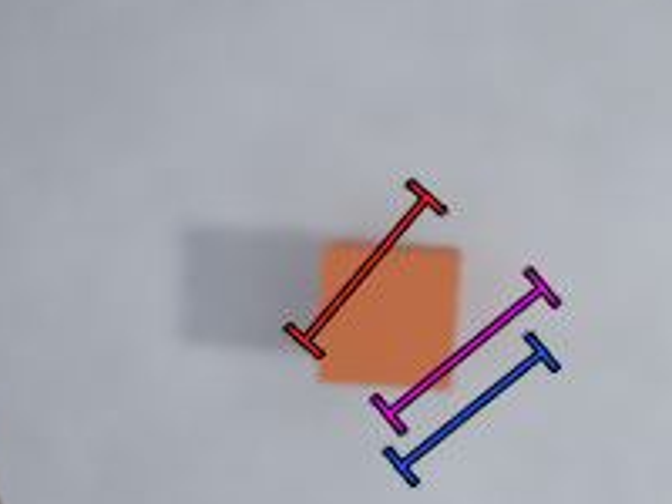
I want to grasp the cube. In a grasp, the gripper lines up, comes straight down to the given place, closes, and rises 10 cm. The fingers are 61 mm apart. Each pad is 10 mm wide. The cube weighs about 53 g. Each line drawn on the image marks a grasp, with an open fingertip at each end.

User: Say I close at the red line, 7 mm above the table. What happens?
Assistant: It slips out as the fingers close.
